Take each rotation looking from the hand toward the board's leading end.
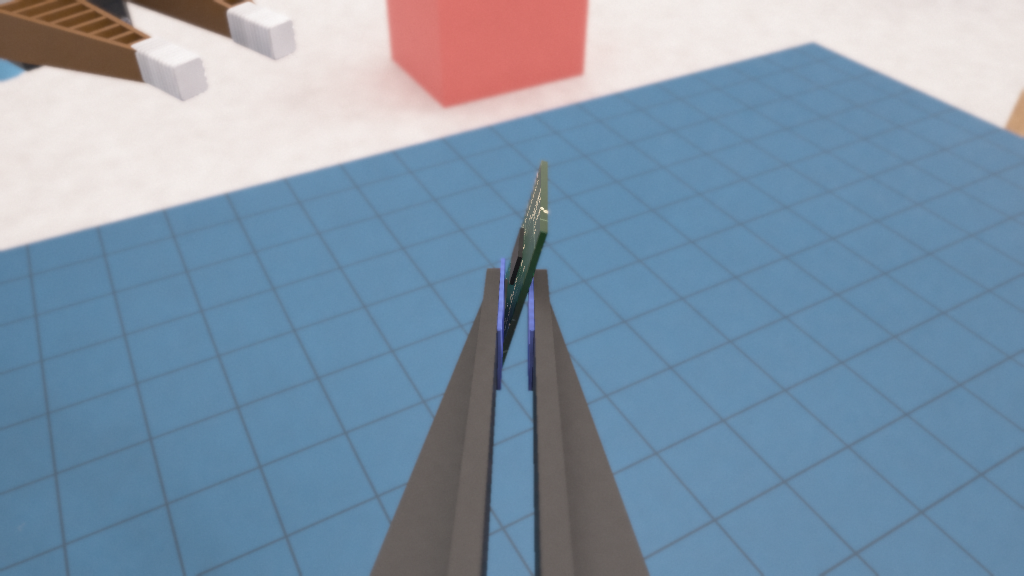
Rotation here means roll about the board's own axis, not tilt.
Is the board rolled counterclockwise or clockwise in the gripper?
Clockwise
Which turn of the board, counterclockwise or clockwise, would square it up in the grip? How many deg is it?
Counterclockwise, 15 degrees
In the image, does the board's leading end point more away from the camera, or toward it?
Away
